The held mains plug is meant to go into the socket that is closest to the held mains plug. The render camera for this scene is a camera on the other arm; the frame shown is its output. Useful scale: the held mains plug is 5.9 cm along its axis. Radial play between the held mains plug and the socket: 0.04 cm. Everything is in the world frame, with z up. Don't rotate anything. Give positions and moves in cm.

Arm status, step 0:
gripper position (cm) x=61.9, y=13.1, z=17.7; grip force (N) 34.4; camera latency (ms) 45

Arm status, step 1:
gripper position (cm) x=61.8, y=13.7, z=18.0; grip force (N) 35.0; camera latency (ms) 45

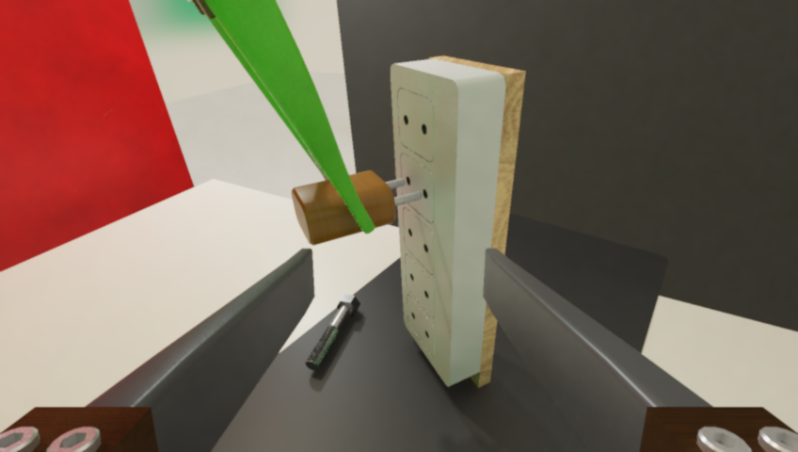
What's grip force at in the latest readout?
35.0 N
